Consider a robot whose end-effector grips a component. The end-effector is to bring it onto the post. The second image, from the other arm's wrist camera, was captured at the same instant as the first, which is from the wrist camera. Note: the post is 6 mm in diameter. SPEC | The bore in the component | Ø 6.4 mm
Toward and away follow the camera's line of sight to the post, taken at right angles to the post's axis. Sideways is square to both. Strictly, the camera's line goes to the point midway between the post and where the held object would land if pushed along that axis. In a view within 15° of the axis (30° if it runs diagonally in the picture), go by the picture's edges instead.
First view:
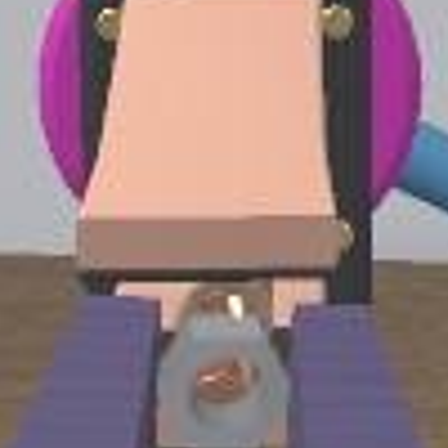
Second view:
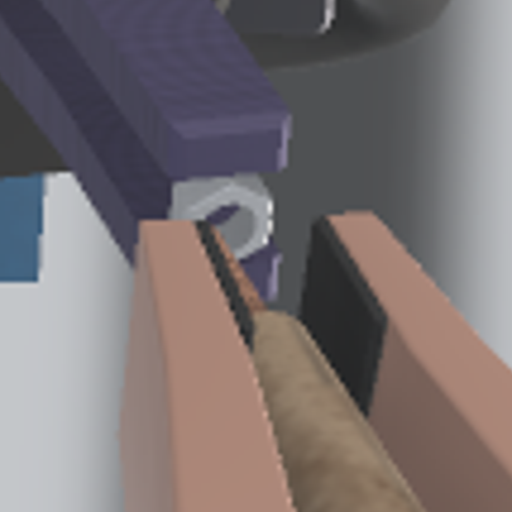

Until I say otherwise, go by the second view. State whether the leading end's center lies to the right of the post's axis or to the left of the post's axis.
right
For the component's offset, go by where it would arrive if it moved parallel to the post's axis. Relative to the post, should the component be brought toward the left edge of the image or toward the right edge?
It should be brought toward the left edge.
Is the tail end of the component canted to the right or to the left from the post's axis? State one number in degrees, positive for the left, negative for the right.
-4
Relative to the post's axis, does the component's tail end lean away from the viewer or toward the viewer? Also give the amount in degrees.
toward, 6°
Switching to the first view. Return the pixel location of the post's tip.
[220, 407]
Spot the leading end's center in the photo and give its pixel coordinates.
[220, 369]
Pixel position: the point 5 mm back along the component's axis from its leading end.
[227, 394]
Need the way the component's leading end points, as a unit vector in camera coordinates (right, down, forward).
[-0.14, -0.25, 0.96]
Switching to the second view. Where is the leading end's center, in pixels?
[227, 229]
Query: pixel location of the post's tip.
[193, 246]
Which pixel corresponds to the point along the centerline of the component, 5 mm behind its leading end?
[214, 202]
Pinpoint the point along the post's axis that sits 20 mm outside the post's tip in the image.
[144, 164]
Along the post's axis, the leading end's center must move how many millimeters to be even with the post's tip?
3.0 mm
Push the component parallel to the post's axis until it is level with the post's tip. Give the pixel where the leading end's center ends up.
[236, 242]
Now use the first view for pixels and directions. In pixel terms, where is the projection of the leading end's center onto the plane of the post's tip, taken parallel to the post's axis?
[220, 356]
